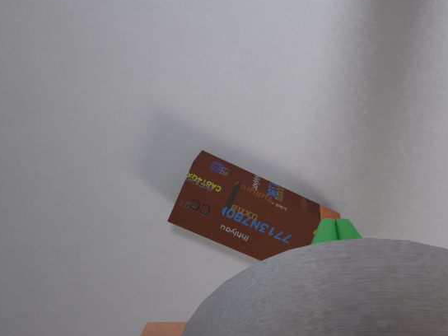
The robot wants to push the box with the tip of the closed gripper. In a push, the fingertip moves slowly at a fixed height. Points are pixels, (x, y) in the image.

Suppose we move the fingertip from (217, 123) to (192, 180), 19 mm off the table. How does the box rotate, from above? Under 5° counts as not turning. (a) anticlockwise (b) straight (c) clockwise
a
